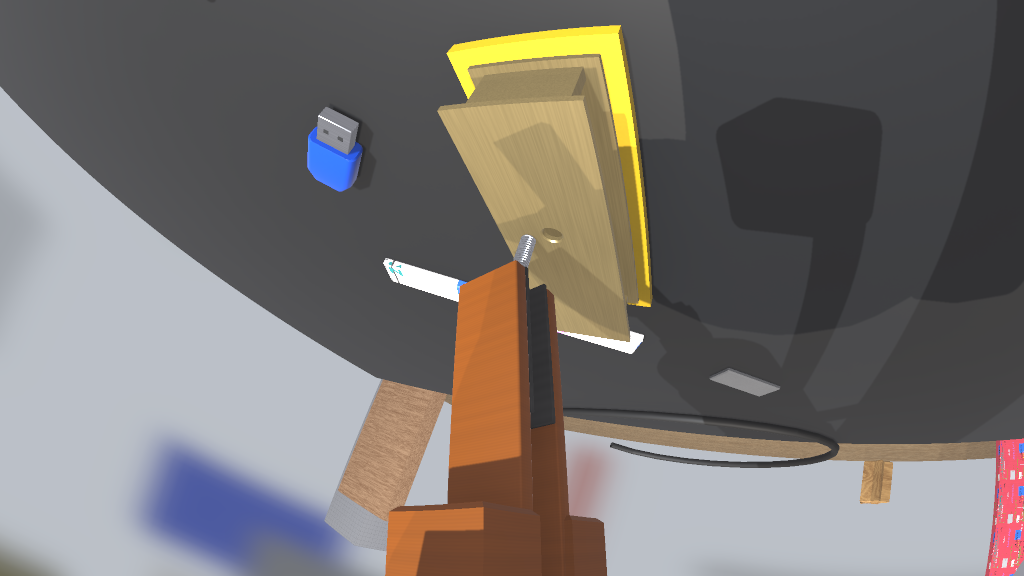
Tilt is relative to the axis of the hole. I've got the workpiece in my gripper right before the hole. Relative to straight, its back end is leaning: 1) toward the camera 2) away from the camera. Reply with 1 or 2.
1
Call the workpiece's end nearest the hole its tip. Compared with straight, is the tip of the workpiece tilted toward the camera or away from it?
The tip is tilted 8° away from the camera.
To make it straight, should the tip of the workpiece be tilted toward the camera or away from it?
The tip should be tilted 8° toward the camera.
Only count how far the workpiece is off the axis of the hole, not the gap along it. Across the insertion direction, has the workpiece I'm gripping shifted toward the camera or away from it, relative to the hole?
It has shifted away from the camera.
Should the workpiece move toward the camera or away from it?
toward
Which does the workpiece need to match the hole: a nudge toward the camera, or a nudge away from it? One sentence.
It needs a nudge toward the camera.
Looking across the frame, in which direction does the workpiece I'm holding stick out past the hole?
To the left.
